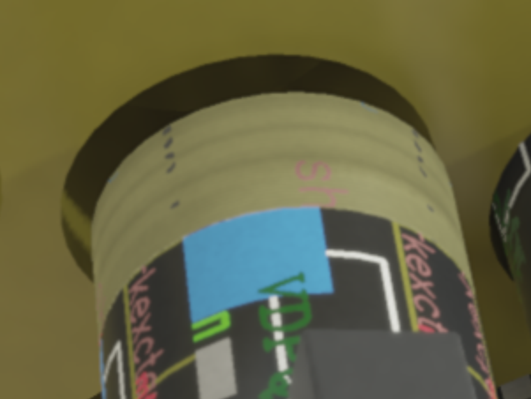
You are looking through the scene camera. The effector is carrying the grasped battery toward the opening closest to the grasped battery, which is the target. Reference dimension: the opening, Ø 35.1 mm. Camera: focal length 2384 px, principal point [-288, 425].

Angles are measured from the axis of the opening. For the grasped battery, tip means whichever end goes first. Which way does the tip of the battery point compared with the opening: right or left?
Right
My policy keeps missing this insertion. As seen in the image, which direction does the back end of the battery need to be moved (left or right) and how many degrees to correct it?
Right, 2.3 degrees
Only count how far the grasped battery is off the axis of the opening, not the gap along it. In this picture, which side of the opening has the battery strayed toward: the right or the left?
It has strayed toward the right.
